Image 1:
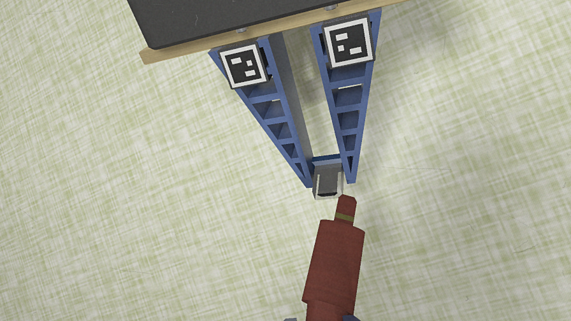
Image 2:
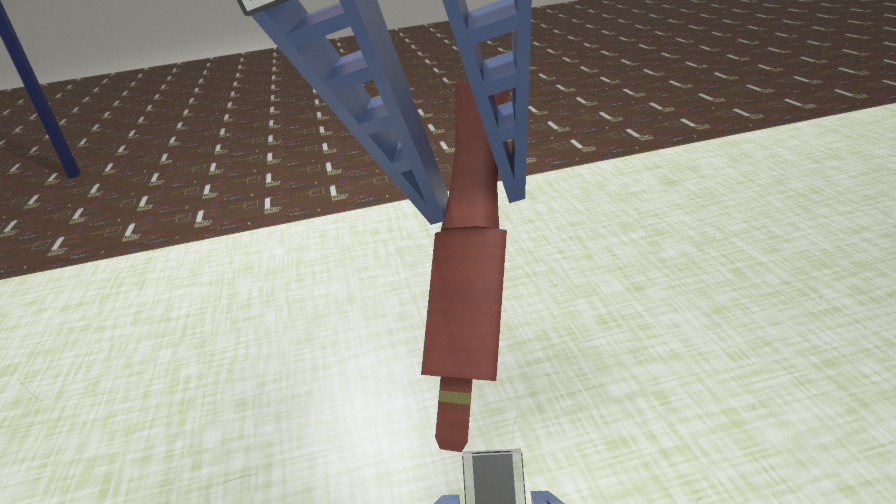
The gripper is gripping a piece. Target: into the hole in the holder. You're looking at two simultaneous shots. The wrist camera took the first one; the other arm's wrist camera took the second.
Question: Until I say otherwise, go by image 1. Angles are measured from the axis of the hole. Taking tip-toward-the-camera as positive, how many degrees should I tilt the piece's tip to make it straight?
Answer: -6 degrees

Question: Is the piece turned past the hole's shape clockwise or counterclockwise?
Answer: clockwise

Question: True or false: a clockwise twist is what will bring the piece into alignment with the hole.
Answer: False

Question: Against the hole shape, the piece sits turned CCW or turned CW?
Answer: CW

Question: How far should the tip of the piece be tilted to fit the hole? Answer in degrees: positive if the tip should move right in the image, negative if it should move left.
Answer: -7°

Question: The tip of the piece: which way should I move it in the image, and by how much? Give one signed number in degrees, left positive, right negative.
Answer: 7°

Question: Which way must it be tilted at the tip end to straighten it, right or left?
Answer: left

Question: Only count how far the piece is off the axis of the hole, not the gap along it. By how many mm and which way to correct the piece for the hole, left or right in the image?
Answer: 9.3 mm left

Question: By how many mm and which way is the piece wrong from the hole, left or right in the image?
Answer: 9.3 mm right

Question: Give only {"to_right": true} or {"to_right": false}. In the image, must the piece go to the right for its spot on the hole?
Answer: {"to_right": false}
